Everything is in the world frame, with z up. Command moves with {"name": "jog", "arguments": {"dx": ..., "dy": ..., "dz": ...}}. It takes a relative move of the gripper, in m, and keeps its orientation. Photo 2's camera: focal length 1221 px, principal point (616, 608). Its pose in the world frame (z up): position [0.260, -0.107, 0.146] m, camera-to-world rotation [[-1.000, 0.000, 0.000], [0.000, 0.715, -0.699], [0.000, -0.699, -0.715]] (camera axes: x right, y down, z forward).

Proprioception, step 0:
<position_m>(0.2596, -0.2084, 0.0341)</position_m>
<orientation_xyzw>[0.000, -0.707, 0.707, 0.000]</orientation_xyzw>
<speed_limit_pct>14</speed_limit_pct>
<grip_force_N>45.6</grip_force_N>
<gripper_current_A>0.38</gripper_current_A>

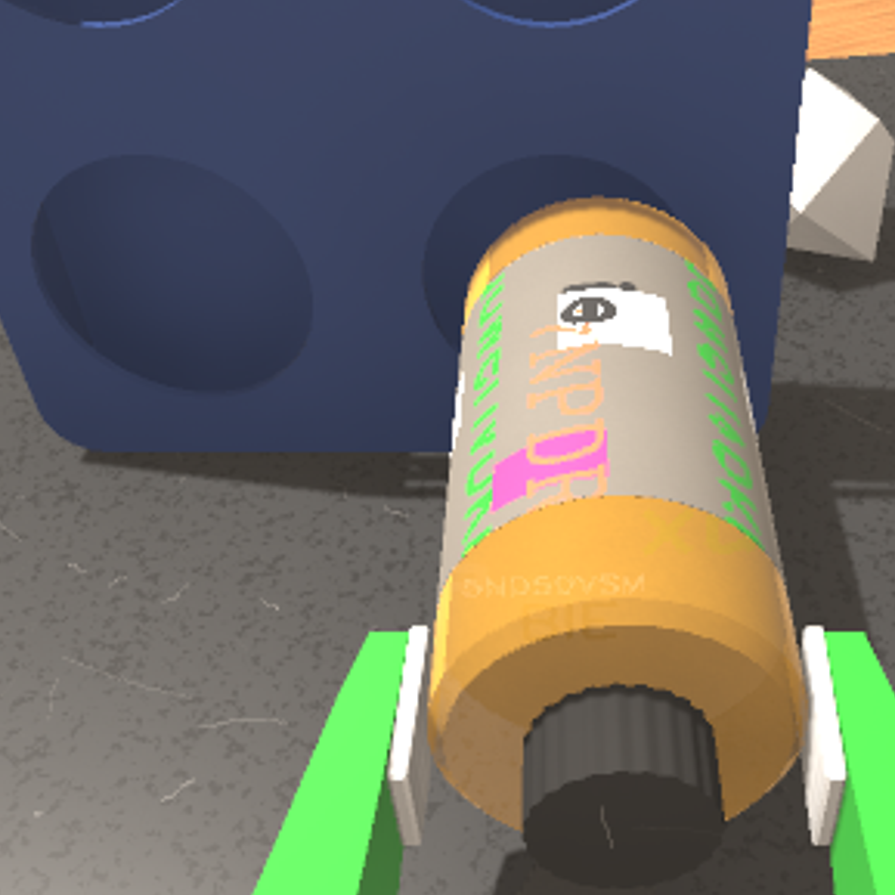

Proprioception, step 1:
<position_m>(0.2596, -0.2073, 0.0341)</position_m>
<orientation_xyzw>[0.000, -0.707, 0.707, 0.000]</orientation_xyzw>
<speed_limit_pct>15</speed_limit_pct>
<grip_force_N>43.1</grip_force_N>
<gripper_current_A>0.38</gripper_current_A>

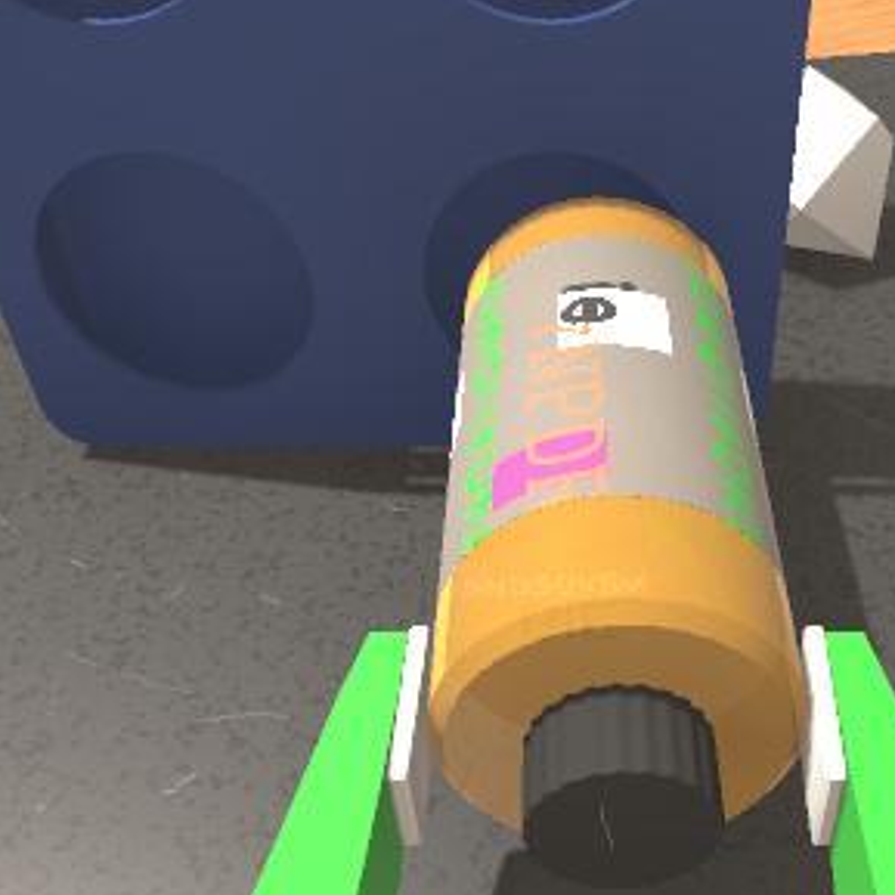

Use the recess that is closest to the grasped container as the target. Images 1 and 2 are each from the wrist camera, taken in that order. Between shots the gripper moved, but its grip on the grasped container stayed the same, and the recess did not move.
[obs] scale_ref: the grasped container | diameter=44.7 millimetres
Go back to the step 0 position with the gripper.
{"name": "jog", "arguments": {"dx": 0.0000, "dy": -0.0011, "dz": 0.0000}}
